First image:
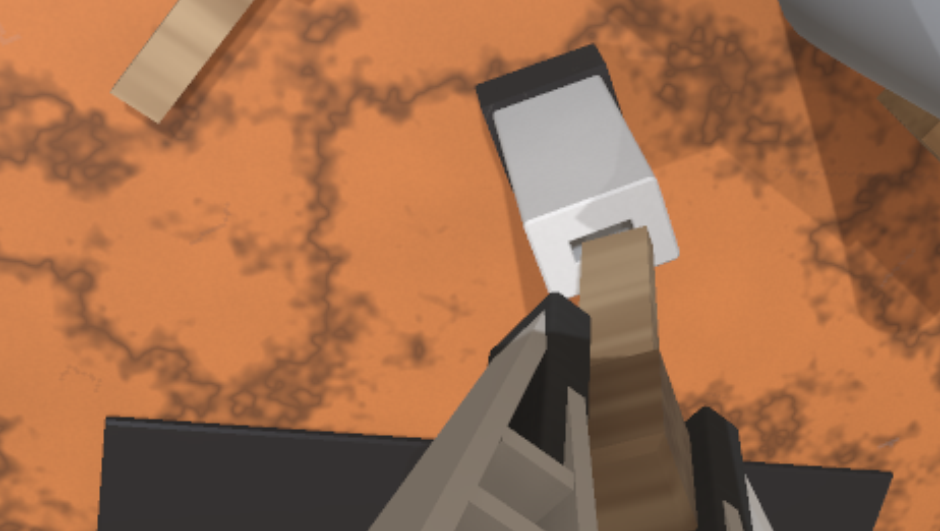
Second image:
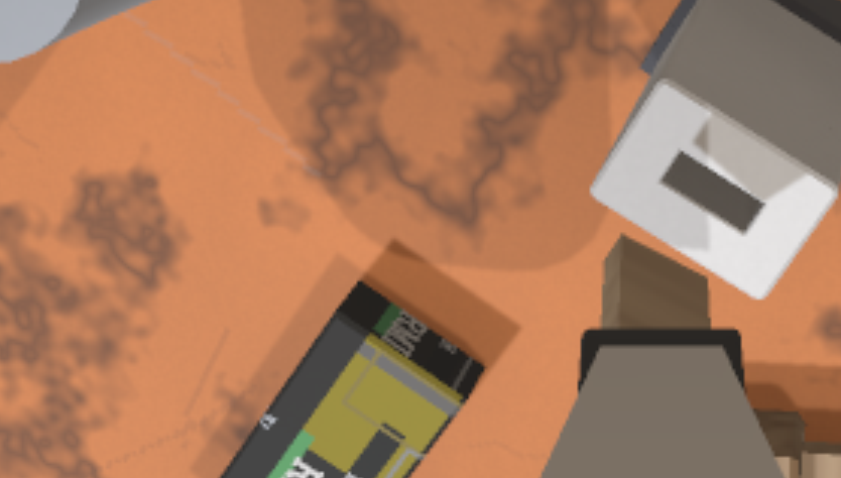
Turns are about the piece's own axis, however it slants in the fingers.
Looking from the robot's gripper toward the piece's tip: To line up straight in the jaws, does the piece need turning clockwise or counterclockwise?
counterclockwise
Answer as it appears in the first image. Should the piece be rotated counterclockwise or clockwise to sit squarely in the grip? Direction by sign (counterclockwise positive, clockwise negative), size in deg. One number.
30.8
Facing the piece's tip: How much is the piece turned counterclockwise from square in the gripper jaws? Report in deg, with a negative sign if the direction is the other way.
30.8
